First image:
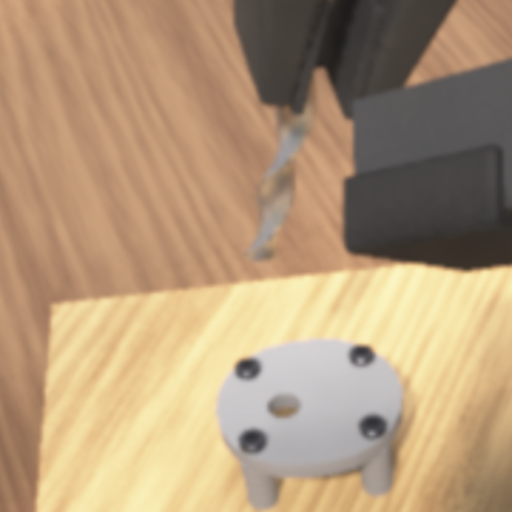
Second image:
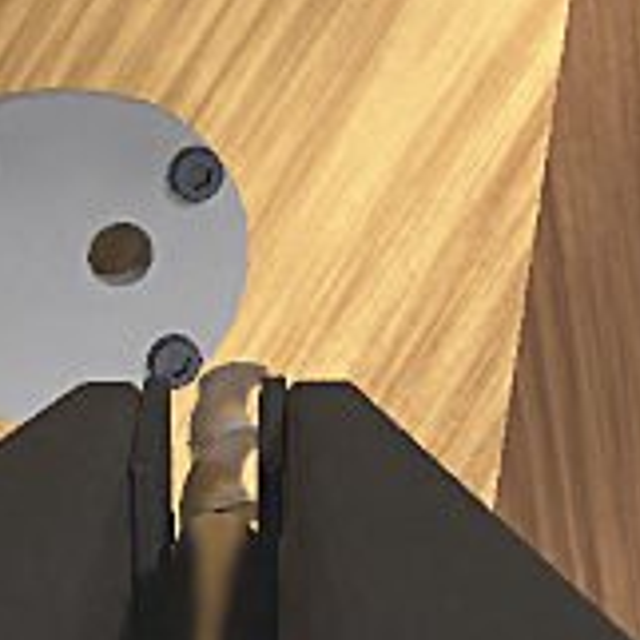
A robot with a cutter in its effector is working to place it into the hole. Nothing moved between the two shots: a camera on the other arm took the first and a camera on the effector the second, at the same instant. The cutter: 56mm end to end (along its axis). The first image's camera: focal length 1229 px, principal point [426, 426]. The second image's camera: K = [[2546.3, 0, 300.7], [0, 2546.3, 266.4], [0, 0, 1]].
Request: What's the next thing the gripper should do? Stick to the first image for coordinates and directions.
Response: Tilt the cutter's rear end 17.9 degrees to the left, pivoting on its leading end. Then push it straight in.
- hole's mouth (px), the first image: [284, 405]
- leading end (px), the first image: [260, 255]
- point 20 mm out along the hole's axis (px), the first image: [269, 313]
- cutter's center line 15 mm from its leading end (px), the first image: [281, 166]
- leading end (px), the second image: [232, 378]
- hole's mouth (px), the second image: [120, 255]
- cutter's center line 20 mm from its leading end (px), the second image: [223, 483]
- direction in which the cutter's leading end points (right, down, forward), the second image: [0.00, -0.27, 0.96]
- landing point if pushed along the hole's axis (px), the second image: [120, 255]
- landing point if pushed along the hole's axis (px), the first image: [284, 405]
